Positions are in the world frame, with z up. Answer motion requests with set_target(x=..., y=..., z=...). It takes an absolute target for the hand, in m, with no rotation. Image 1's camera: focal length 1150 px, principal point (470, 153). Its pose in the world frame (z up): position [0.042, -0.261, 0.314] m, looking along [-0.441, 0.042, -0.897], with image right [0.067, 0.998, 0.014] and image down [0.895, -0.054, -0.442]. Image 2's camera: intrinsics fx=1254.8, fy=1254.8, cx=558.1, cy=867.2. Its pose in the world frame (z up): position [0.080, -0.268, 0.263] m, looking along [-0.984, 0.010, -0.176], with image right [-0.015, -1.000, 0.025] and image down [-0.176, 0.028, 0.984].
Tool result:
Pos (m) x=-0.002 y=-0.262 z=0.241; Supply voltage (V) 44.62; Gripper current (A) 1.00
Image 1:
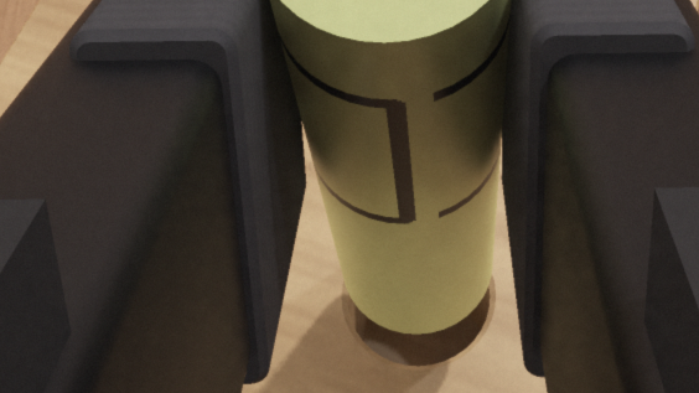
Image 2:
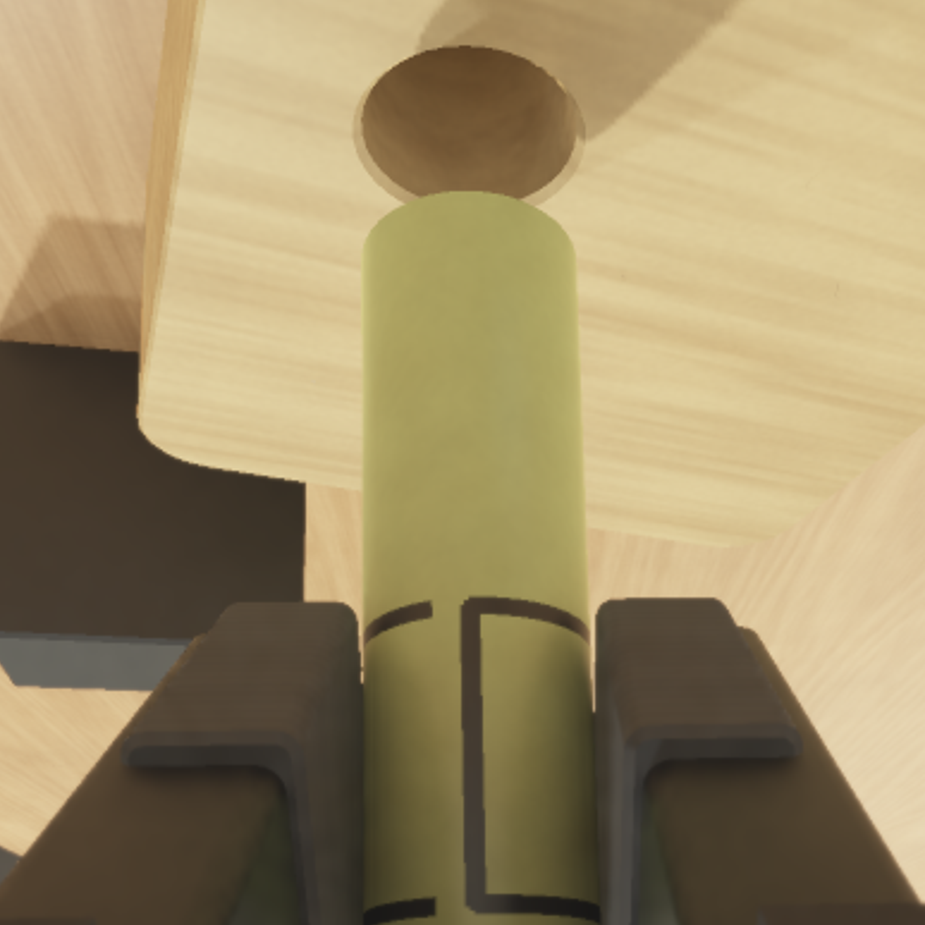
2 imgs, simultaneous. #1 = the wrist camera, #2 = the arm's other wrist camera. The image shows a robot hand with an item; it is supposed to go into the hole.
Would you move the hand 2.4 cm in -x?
set_target(x=-0.026, y=-0.262, z=0.241)
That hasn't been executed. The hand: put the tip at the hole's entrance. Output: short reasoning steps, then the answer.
Now at x=-0.002 y=-0.262 z=0.241
Move by x=0.000 y=0.000 z=-0.010
x: -0.002 + 0.000 = -0.002
y: -0.262 + 0.000 = -0.262
z: 0.241 - 0.010 = 0.231
Final answer: set_target(x=-0.002, y=-0.262, z=0.231)
